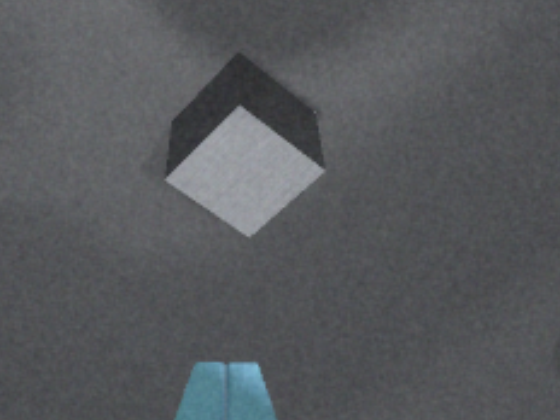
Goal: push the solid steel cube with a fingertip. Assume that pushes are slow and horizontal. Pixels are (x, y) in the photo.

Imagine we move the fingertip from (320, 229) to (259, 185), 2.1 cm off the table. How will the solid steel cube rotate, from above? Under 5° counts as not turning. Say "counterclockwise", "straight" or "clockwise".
clockwise
